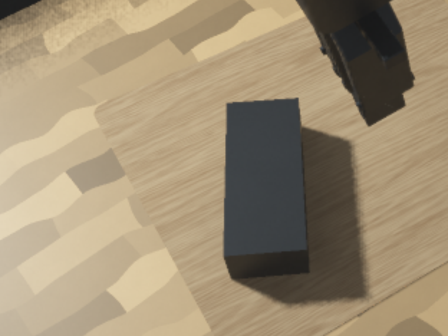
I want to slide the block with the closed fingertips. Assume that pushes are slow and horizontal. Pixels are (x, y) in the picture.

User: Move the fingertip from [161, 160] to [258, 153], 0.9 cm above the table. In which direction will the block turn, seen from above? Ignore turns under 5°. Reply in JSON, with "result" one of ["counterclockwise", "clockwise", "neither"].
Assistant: {"result": "clockwise"}
